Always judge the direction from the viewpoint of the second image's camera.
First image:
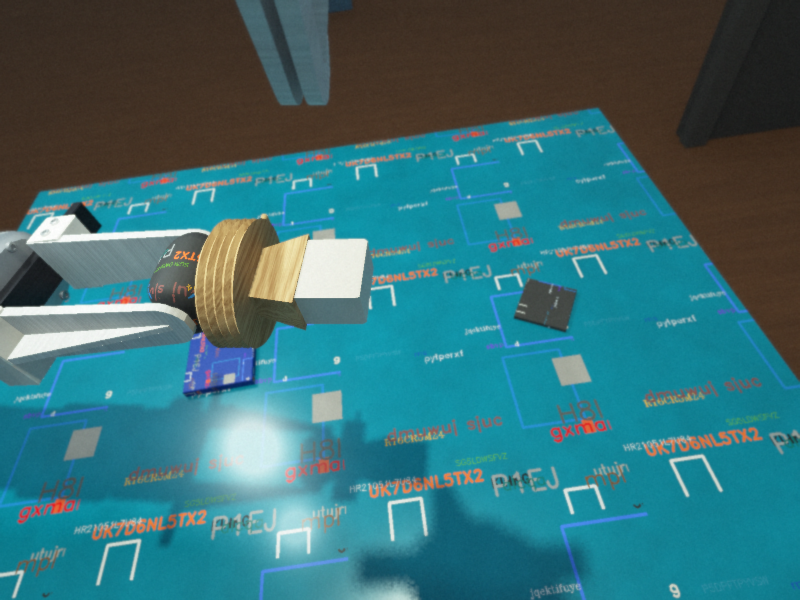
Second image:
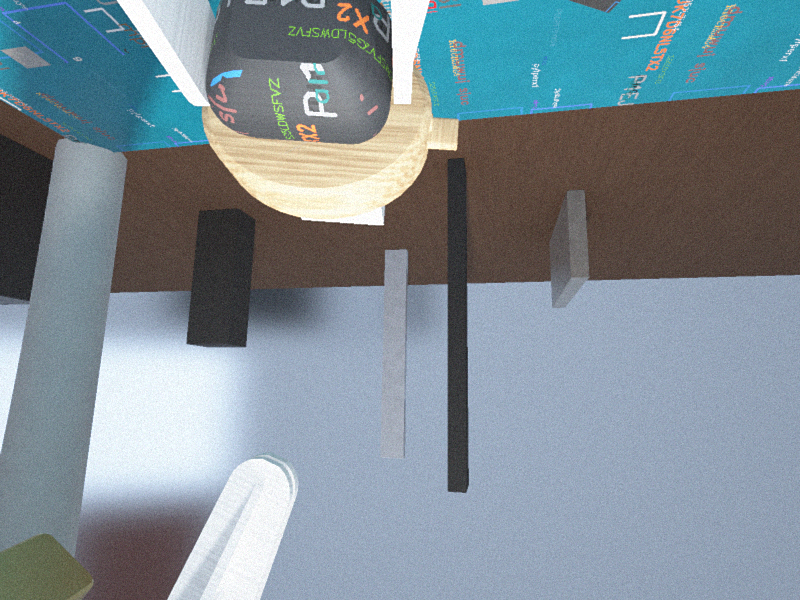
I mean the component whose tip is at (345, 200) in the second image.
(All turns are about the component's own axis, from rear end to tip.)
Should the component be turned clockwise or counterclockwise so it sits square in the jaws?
counterclockwise

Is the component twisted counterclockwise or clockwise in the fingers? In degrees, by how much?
clockwise, 5 deg
